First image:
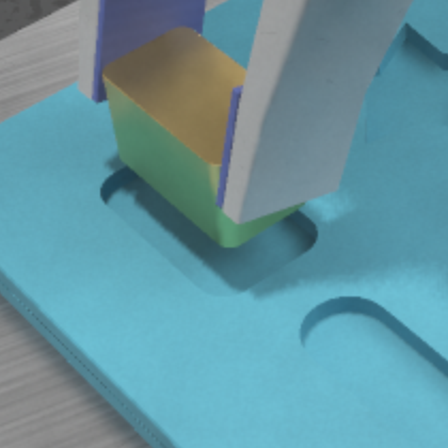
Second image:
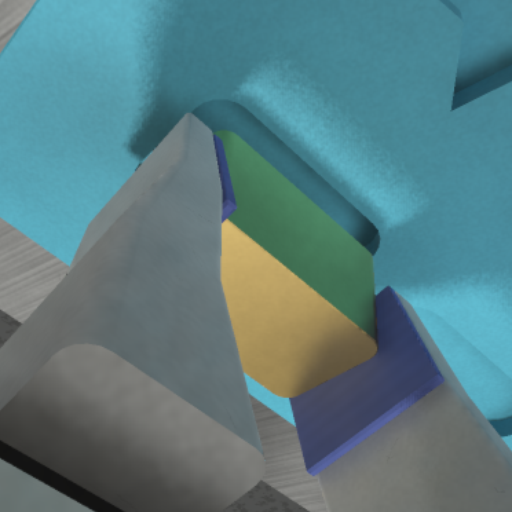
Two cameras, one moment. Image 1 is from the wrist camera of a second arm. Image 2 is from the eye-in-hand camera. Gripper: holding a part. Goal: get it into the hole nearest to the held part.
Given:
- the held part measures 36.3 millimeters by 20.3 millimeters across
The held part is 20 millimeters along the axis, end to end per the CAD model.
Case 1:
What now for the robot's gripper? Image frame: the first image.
It's lined up and straight, so slide it straight in.
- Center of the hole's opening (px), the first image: (207, 211)
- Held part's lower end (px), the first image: (211, 176)
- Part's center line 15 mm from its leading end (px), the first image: (202, 115)
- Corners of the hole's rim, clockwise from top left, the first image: (87, 188), (195, 125), (331, 236), (219, 307)
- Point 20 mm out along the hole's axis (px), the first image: (195, 133)
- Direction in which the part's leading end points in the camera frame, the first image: [0.04, 0.64, 0.77]
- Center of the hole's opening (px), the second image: (256, 212)
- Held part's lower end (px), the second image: (261, 229)
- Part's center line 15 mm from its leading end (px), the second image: (253, 289)
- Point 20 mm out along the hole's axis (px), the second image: (245, 288)
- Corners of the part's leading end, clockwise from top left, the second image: (141, 198), (223, 121), (380, 261), (291, 316)
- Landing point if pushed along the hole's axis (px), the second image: (264, 203)
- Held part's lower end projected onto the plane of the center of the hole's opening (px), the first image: (215, 204)
